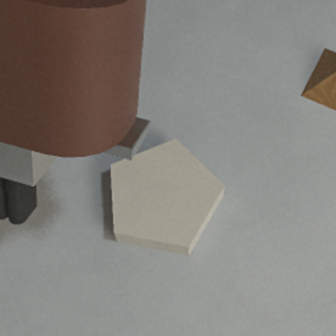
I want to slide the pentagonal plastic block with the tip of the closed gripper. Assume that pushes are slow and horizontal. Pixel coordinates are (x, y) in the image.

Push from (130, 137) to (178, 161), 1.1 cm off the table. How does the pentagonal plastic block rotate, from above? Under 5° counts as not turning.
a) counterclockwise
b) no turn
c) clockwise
c

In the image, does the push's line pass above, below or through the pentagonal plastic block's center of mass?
Above it

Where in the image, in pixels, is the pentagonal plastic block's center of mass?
(163, 197)

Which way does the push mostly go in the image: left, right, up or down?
right
